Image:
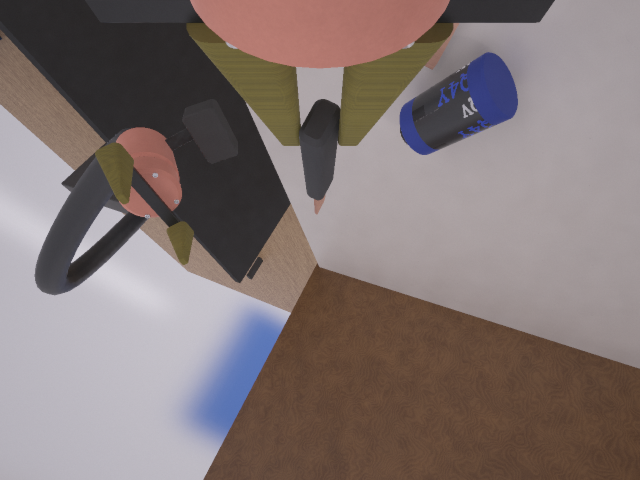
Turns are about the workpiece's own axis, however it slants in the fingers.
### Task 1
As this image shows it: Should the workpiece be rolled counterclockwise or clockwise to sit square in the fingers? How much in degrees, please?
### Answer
Counterclockwise, 27 degrees
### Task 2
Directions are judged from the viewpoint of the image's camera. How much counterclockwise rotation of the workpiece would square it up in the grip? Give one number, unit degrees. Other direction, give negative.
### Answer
+27
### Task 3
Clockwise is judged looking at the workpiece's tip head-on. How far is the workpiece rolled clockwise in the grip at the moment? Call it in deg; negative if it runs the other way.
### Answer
-27
